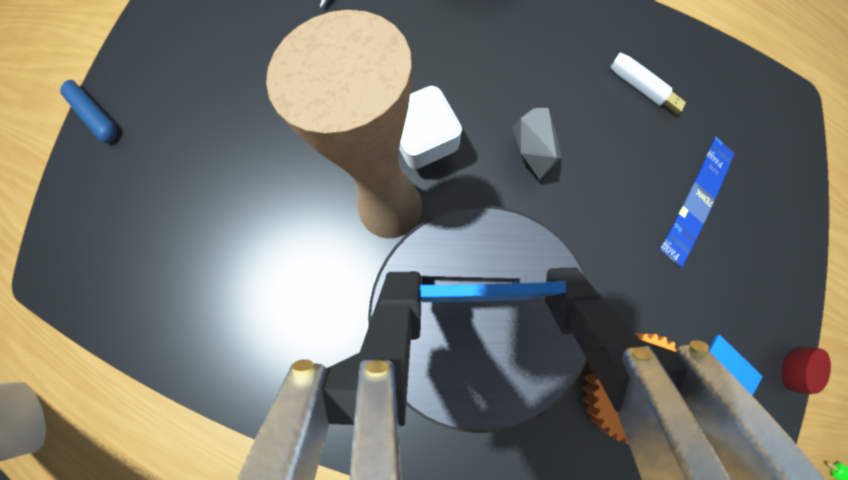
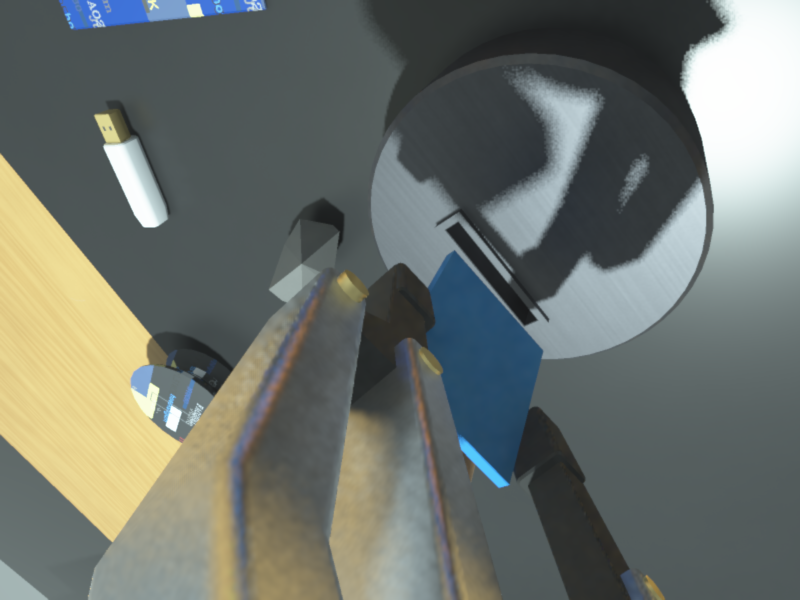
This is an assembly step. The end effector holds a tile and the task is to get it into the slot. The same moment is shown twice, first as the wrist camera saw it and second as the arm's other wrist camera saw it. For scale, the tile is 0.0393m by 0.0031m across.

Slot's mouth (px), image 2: [492, 276]
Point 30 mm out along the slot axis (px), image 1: [478, 277]
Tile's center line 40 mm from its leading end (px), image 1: [491, 291]
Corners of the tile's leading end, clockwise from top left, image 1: [422, 294], [526, 291], [526, 299], [422, 302]
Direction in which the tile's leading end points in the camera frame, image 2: [0.36, -0.56, 0.75]
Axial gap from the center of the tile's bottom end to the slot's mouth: 19.0 mm
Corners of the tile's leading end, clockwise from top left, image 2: [446, 254], [454, 249], [543, 350], [534, 354]
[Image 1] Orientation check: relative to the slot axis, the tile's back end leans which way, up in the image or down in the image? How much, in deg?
0°
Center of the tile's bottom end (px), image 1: [474, 297]
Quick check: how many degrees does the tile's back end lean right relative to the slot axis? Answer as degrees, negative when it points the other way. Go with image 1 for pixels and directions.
1
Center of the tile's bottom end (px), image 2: [496, 303]
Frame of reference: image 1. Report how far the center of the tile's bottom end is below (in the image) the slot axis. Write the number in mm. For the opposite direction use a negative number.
6.5
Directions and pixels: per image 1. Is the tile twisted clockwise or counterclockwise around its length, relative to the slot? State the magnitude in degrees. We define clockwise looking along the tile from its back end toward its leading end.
Counterclockwise, 3°
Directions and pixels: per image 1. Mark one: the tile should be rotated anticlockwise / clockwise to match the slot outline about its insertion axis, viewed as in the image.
clockwise
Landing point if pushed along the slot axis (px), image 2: [509, 267]
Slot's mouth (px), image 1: [471, 283]
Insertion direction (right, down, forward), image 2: [0.35, -0.57, 0.74]
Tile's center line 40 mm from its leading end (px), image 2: [456, 404]
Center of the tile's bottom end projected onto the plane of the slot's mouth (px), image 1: [470, 299]
